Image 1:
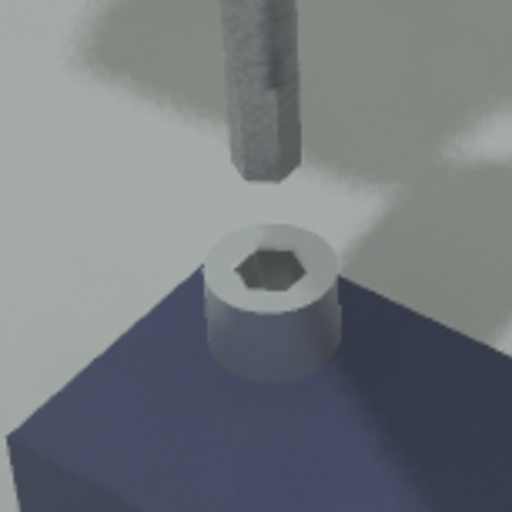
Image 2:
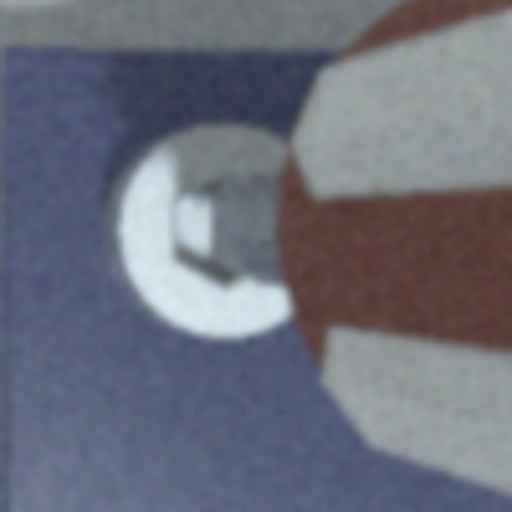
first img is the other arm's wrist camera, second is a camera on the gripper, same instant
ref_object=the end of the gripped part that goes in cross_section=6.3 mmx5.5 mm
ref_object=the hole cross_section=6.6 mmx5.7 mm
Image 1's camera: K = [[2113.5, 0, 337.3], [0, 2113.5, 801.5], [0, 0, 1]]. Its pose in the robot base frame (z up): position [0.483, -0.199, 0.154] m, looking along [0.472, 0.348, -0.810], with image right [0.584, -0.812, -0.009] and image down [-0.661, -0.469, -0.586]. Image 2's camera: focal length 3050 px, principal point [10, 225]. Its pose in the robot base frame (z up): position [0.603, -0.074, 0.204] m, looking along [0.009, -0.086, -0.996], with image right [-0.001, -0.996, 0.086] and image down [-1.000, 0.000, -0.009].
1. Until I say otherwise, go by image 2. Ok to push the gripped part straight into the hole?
Yes. It's lined up and straight, so push it straight in.
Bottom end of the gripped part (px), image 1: [266, 165]
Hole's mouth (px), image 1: [270, 267]
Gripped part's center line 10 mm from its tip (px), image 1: [261, 67]
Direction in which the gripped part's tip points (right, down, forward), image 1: [0.01, 0.58, 0.81]
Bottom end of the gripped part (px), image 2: [258, 228]
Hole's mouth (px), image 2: [226, 229]
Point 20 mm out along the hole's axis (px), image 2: [285, 227]
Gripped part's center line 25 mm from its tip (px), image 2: [346, 228]
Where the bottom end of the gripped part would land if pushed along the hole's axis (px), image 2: [226, 230]
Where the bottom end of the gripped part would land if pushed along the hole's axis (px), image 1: [270, 267]

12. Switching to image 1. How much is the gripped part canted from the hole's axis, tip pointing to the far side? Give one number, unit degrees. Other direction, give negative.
0

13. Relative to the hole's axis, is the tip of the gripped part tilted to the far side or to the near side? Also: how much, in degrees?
0°

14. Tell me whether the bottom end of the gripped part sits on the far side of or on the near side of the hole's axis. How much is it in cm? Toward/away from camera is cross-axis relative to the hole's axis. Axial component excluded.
0.0 cm
